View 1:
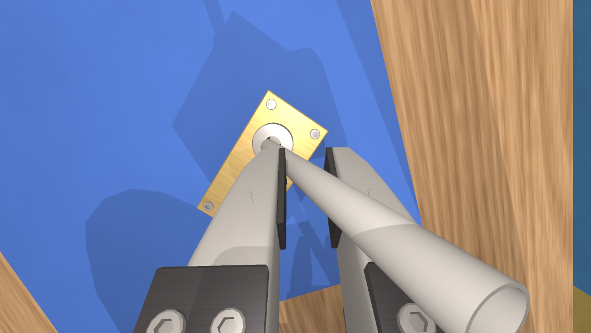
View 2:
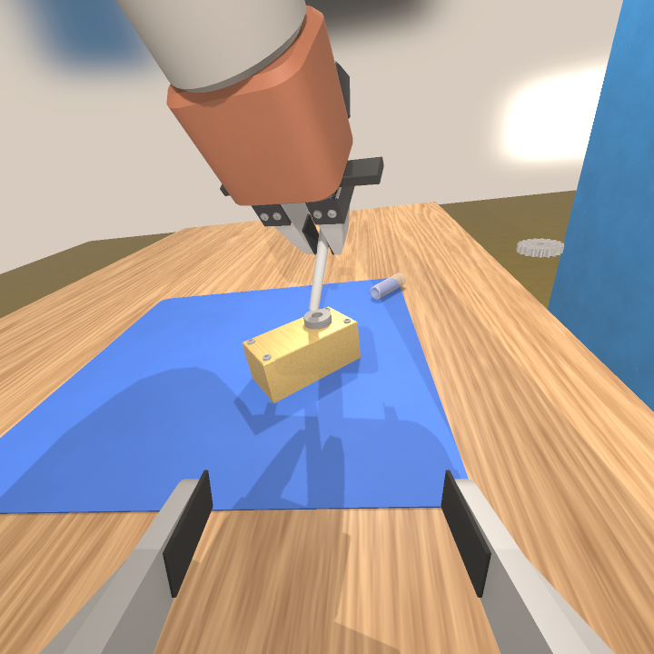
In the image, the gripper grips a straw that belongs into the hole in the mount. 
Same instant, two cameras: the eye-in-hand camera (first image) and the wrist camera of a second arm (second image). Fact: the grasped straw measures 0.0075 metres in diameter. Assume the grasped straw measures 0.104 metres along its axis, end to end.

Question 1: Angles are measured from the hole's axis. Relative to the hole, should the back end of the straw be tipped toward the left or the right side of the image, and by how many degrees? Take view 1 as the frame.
Toward the left side, 17 degrees

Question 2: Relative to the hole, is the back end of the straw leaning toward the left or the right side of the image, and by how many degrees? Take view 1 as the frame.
Toward the right side, 17 degrees

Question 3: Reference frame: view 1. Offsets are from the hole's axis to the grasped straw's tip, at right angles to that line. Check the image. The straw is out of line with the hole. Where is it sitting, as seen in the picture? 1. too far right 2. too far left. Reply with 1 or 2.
2

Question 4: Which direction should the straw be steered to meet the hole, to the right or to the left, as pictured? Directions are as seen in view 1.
It should be steered to the right.
